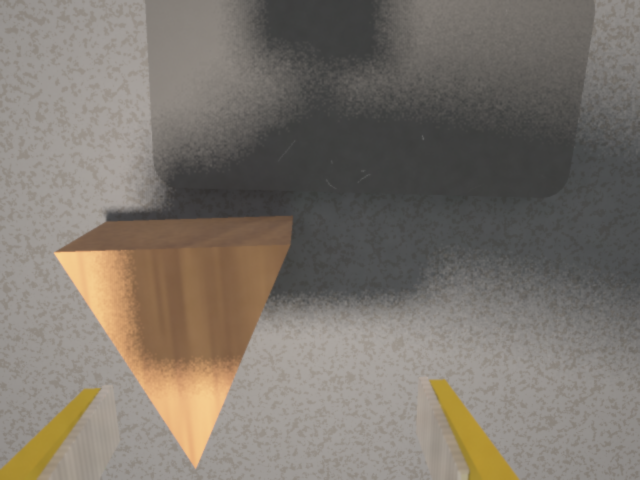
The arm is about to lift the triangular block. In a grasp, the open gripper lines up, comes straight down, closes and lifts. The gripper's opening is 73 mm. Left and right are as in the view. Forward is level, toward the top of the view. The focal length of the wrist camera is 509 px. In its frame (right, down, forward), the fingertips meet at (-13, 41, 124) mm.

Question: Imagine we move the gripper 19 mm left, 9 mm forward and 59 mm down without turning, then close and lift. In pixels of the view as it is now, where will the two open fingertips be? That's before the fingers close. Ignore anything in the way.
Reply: (118, 291) and (327, 287)

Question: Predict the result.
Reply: A finger hits the triangular block on the way in.
